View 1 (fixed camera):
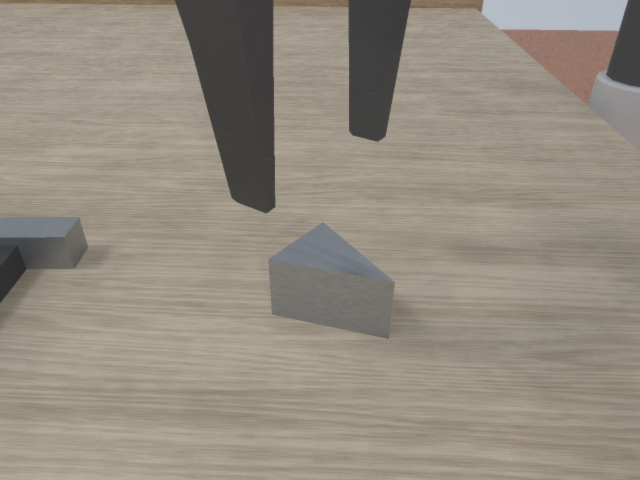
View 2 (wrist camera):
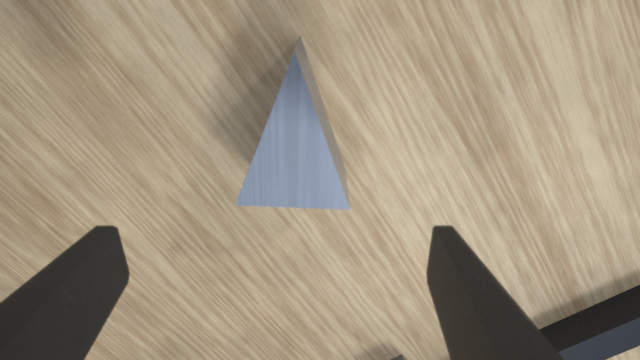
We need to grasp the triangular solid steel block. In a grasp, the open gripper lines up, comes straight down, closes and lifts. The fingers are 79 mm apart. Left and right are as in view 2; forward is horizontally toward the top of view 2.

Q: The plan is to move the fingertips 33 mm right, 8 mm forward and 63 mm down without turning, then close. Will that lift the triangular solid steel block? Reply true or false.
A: false

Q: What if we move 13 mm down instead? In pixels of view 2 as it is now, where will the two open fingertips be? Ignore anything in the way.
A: (143, 223) and (419, 223)

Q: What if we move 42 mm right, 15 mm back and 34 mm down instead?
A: (295, 226) and (524, 226)

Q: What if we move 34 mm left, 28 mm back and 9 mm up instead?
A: (5, 355) and (297, 356)

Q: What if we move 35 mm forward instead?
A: (90, 122) and (448, 122)

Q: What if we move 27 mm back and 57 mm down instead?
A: (197, 219) and (389, 219)

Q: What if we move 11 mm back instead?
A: (132, 282) and (424, 283)
